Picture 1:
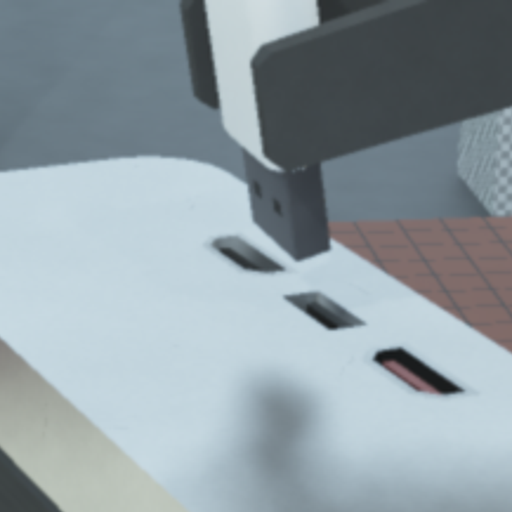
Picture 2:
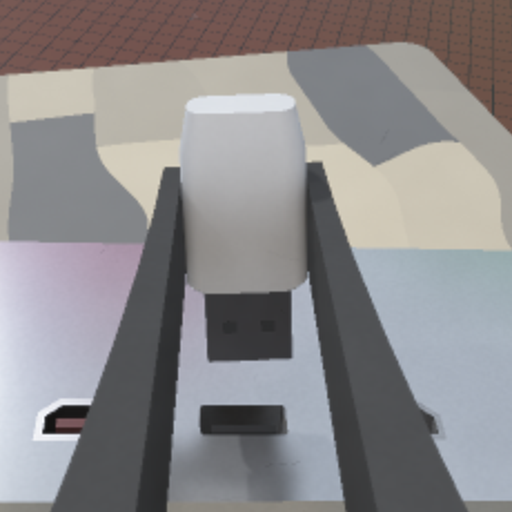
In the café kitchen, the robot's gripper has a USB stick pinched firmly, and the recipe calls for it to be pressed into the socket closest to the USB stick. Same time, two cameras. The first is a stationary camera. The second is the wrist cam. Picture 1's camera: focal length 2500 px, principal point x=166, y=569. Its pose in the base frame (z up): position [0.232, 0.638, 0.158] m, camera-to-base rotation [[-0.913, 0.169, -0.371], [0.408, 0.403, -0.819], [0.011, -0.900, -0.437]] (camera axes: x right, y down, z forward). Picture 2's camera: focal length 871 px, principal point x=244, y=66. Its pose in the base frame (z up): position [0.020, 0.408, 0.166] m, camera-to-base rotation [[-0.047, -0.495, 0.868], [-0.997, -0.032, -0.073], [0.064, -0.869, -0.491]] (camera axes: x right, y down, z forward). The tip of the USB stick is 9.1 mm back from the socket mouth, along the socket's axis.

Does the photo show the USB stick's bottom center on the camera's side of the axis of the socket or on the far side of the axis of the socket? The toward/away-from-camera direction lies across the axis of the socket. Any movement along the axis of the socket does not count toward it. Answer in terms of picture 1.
Camera's side

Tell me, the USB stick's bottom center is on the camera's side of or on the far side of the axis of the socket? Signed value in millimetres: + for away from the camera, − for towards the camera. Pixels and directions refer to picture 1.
-1

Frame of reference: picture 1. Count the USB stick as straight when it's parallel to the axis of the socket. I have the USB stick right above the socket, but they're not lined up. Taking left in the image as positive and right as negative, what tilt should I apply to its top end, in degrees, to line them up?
-8.5°

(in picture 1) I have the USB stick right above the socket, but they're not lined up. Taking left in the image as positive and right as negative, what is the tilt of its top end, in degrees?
8.5°

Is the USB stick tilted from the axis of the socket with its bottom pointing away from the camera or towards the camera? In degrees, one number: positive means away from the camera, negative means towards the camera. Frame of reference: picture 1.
10.2

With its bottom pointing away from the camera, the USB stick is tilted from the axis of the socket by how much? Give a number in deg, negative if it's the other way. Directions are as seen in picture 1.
10.2

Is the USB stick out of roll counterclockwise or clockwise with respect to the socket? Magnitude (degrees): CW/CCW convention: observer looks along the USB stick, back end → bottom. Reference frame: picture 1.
1.9° clockwise

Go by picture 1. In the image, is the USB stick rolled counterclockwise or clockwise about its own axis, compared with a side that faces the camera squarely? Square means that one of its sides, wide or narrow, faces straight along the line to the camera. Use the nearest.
Counterclockwise
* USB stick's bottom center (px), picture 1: x=291, y=236
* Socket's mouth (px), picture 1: x=323, y=310
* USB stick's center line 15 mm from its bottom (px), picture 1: x=275, y=116
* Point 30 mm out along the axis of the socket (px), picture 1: x=334, y=51
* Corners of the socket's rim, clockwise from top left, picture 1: x=279, y=295, x=318, y=290, x=369, y=324, x=329, y=330
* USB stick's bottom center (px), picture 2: x=249, y=352
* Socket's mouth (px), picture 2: x=243, y=419
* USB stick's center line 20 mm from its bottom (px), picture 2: x=245, y=226
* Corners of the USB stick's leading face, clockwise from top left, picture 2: x=208, y=344, x=290, y=341, x=292, y=360, x=207, y=363
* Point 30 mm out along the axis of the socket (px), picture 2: x=258, y=261
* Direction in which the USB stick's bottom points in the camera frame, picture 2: [0.03, 0.95, 0.30]
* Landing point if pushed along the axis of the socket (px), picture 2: x=245, y=395
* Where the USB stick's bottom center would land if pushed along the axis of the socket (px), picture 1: x=288, y=313

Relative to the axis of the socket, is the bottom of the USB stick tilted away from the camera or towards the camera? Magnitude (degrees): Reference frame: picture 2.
11.6° towards

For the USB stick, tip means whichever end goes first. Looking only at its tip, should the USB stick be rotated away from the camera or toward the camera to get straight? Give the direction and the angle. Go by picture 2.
Away from the camera, 11.6°

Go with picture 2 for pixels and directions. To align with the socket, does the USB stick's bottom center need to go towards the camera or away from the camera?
Towards

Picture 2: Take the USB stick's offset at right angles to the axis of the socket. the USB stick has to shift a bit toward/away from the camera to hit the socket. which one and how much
toward, 4 mm
